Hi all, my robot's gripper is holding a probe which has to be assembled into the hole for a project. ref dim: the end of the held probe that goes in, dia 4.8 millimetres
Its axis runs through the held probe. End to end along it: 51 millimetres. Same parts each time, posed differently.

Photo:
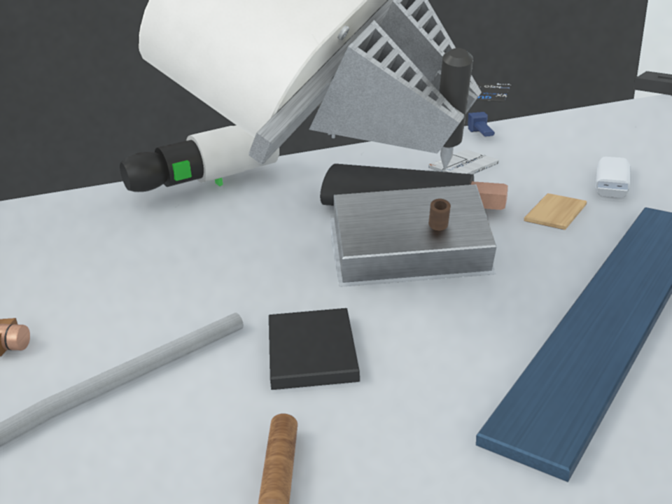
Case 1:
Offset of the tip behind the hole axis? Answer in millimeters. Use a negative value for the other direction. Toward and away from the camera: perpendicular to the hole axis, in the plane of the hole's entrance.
0.0
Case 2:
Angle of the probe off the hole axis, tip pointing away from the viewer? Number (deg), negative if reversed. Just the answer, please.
0.0
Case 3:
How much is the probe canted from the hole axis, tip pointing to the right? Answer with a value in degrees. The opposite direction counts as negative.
0.0
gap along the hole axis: 19.0 mm

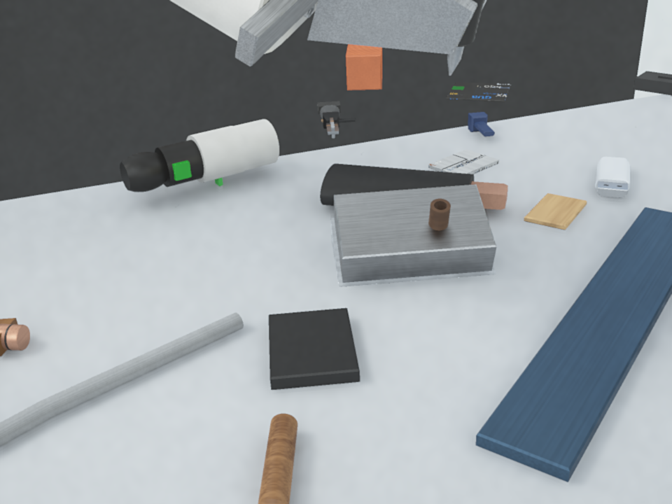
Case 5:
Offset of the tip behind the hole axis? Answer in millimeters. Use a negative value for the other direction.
0.7
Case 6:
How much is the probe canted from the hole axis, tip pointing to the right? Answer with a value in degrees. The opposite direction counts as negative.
-5.9
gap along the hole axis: 61.1 mm

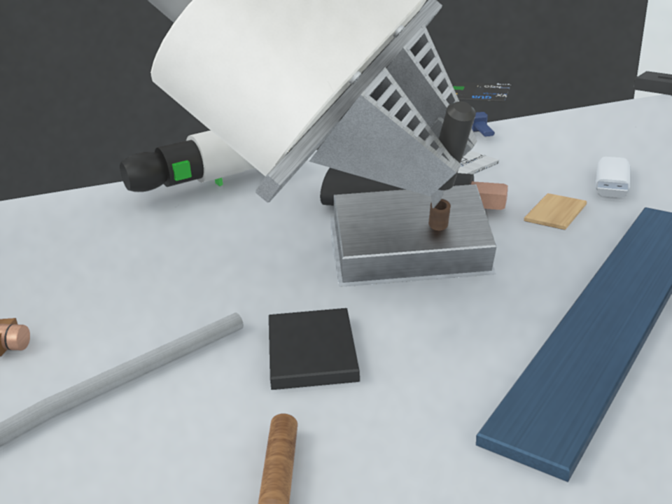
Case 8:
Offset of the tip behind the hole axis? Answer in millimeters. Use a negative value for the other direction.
-3.1
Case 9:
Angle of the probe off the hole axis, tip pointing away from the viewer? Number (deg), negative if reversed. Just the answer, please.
2.0
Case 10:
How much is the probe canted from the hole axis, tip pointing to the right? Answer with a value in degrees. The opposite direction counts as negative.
-7.2
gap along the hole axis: 1.2 mm

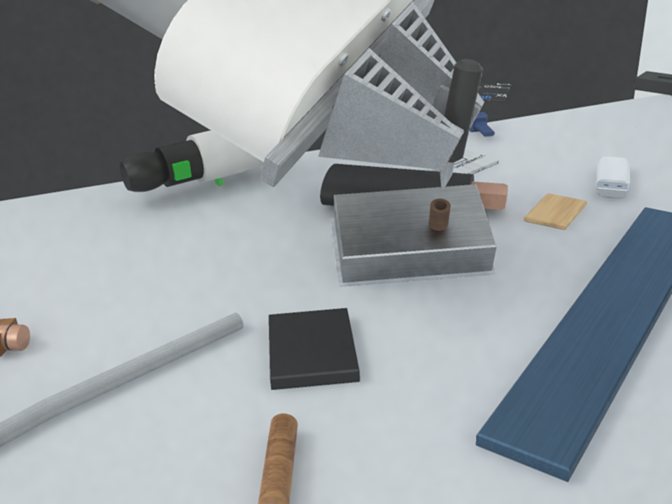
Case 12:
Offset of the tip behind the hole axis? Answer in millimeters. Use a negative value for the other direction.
-1.7
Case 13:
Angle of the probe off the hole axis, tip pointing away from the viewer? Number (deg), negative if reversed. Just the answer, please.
-16.8
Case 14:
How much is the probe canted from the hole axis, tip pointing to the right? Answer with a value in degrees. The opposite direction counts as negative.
-4.9
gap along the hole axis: 10.1 mm

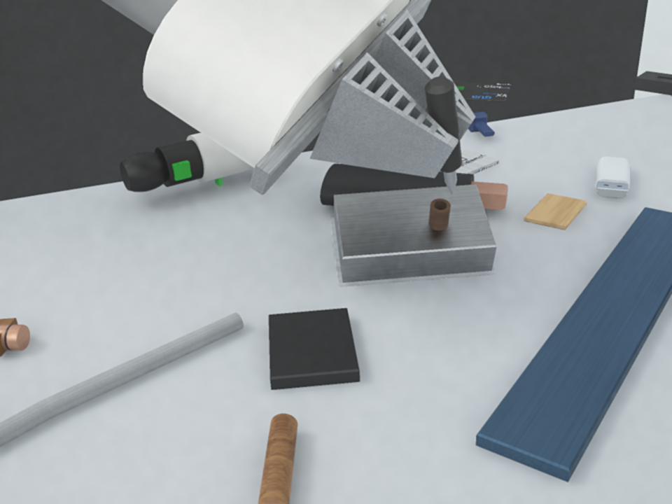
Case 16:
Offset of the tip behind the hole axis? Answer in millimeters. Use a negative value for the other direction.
-1.2
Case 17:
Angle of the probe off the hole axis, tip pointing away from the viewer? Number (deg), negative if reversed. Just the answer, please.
-1.9
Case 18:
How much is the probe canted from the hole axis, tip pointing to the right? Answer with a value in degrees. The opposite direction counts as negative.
11.0
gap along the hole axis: 7.8 mm
